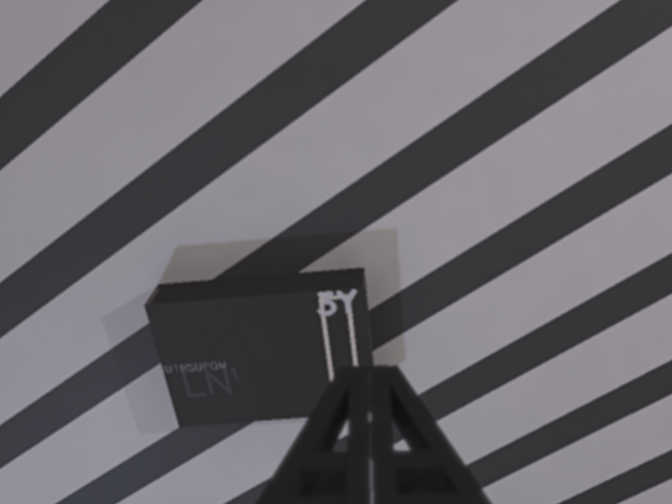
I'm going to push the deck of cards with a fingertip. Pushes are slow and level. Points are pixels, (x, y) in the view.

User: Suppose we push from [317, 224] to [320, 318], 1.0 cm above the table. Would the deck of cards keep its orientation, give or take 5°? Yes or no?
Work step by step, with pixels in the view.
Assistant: In the view, it goes mostly down.
The center of mass is at [269, 349].
The push's line passes right of the center of mass.
Pushing down, right of the center of mass, turns it clockwise.
Answer: No
